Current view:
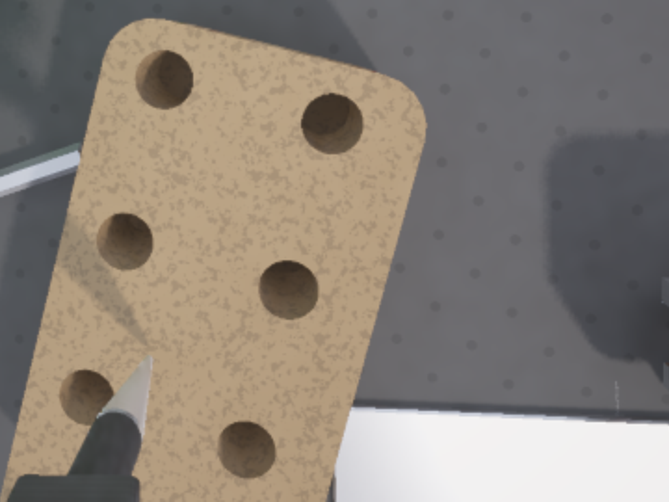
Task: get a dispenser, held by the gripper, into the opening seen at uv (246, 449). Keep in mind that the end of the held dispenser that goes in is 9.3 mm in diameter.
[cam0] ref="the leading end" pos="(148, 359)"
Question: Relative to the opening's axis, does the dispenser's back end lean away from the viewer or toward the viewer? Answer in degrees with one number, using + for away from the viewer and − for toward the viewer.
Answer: -2
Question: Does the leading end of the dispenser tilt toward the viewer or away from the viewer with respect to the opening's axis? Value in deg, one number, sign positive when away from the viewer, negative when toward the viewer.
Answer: 2
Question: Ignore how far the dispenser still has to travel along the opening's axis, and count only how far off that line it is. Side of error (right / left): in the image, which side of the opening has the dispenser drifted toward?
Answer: Left
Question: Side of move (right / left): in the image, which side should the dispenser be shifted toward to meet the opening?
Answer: Right
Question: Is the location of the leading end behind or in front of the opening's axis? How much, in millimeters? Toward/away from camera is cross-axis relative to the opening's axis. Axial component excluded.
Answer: In front, 16 mm
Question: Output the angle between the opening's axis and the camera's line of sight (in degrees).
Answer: 39°
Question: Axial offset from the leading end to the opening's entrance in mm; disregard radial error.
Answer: 3 mm
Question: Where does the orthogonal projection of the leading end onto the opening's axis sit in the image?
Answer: (245, 460)
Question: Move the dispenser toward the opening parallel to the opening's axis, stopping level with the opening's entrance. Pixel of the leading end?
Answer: (152, 351)
